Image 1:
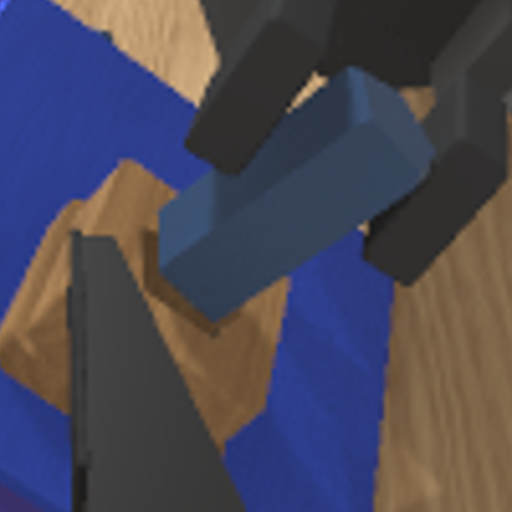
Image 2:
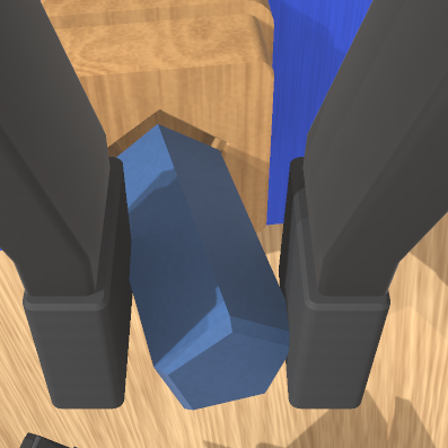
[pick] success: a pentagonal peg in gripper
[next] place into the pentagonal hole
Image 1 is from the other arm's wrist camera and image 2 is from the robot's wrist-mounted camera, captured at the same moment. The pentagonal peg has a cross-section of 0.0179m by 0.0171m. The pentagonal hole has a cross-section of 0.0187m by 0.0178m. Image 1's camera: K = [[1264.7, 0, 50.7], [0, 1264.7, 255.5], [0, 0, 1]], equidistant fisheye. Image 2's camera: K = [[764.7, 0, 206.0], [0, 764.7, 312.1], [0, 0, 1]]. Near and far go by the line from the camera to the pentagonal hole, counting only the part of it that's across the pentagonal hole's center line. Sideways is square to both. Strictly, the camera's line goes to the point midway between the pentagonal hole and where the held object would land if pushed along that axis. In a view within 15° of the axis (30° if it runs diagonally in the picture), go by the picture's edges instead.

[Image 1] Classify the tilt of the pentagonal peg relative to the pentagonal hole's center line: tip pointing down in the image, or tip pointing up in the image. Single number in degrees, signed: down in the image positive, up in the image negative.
-9
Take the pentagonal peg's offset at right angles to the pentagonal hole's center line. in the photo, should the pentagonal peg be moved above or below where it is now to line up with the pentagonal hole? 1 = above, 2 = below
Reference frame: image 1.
2
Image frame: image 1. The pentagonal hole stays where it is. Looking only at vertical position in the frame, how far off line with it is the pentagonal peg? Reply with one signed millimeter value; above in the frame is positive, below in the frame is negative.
+1.0 mm
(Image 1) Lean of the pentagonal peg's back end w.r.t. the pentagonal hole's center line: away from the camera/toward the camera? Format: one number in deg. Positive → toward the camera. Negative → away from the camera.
-3
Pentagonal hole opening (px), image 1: [190, 279]
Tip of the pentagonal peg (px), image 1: [191, 269]
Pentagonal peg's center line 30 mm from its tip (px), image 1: [354, 153]
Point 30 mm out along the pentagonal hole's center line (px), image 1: [326, 142]
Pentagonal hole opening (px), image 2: [164, 165]
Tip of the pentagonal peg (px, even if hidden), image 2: [159, 170]
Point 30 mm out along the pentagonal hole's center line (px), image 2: [183, 322]
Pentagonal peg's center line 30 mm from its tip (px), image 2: [213, 324]
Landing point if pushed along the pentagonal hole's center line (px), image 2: [158, 165]
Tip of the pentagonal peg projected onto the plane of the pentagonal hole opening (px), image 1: [185, 274]
